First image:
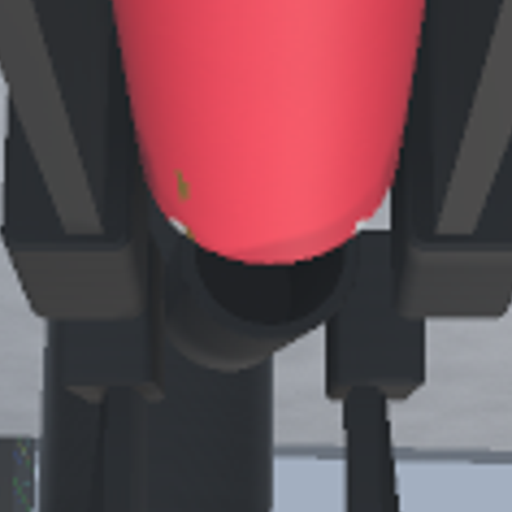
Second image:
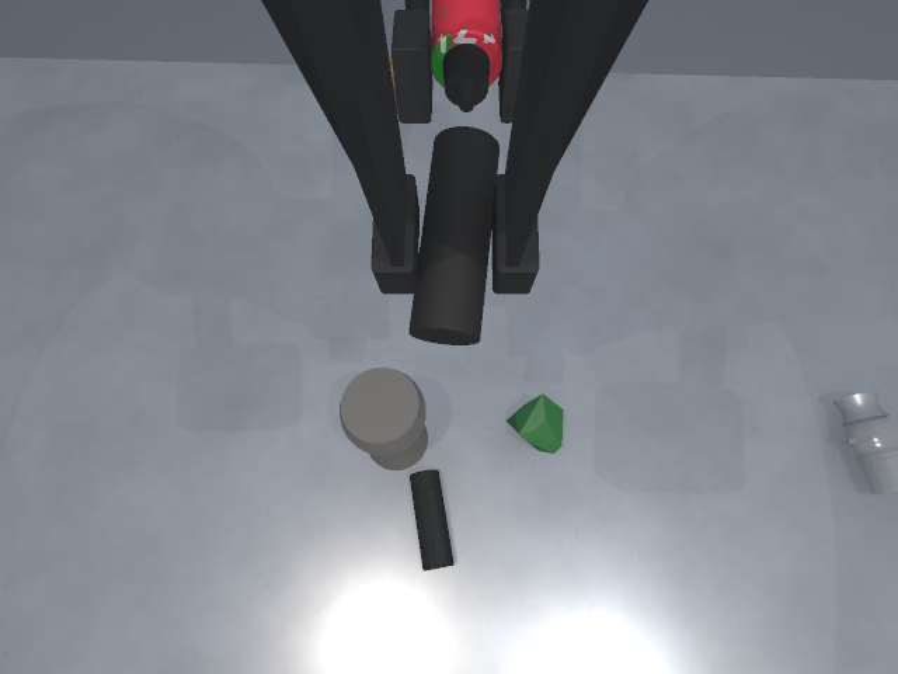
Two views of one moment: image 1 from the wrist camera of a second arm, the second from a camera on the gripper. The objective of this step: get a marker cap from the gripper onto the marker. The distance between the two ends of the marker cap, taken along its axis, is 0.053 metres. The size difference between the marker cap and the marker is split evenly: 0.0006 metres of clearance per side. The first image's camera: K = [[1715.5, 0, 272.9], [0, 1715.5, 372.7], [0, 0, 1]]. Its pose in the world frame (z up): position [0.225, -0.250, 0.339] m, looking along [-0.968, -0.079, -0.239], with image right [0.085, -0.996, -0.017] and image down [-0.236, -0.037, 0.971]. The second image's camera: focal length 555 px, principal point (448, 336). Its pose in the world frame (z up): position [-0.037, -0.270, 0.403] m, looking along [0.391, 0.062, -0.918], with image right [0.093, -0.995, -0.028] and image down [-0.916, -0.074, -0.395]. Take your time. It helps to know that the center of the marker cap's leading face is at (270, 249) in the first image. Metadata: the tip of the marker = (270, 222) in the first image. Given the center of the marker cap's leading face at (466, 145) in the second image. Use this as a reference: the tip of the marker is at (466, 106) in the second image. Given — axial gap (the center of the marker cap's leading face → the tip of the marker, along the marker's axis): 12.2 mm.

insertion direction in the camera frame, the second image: [0.01, -0.90, 0.44]
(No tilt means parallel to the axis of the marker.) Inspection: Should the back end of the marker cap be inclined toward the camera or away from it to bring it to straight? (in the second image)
The back end should be inclined 14° toward the camera.
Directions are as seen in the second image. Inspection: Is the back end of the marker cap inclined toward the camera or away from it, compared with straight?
The back end is inclined 14° away from the camera.
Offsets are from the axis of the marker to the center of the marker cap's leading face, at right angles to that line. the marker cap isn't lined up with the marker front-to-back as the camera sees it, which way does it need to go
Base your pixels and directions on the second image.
forward, toward the camera
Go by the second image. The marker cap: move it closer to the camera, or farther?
Closer
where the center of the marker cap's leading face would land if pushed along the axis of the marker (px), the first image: (270, 200)
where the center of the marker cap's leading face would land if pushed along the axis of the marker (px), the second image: (466, 112)
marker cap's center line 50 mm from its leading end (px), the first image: (228, 299)
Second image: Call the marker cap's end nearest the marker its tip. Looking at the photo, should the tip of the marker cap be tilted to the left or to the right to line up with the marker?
To the left.
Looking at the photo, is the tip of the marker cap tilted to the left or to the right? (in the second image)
To the right.
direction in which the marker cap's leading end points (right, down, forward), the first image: [0.11, -0.05, -0.99]
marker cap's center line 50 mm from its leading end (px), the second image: (445, 326)
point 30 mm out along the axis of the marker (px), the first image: (270, 327)
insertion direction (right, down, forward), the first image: [0.00, -0.29, -0.96]
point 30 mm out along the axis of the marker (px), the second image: (467, 192)
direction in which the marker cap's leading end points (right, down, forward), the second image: [0.11, -0.97, 0.21]
